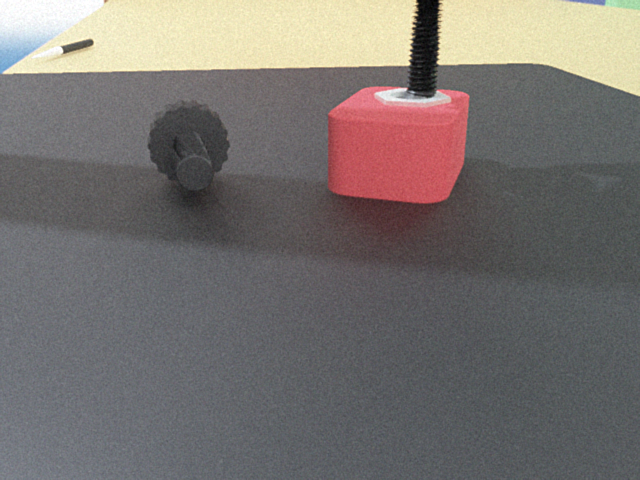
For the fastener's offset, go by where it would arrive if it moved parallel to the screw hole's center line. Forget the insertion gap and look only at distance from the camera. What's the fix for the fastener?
Move it toward the camera.
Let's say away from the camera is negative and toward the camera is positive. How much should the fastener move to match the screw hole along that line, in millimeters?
+3.2 mm
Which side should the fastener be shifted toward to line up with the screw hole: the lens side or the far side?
the lens side
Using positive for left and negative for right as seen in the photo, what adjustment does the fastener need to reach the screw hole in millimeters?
+3.3 mm
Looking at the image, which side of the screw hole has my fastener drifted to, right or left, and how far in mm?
Right, 3.3 mm
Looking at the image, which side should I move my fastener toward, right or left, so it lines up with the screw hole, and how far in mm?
Left, 3.3 mm
